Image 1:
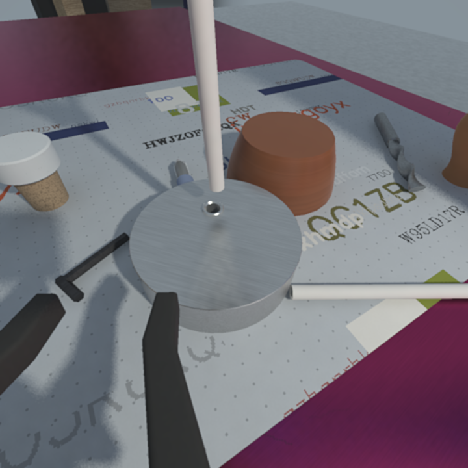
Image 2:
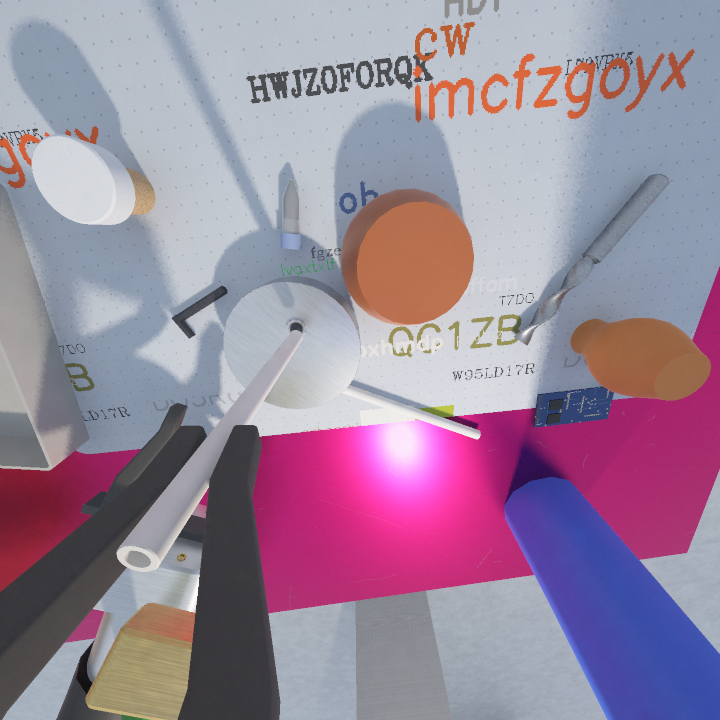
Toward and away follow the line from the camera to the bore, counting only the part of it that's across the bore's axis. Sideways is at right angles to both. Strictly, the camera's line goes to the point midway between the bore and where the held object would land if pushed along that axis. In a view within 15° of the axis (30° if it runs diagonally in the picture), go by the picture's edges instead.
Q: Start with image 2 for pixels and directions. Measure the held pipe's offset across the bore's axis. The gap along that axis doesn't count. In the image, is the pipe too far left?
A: No

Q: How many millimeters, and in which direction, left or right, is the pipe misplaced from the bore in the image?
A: 2 mm, right

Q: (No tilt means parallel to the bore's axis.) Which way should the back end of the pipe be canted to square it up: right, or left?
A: It should be canted right.

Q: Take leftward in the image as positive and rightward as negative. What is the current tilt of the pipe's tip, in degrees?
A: -3°

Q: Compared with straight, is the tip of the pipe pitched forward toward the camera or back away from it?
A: The tip is pitched forward toward the camera.

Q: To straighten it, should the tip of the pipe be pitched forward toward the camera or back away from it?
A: The tip should be pitched back away from the camera.
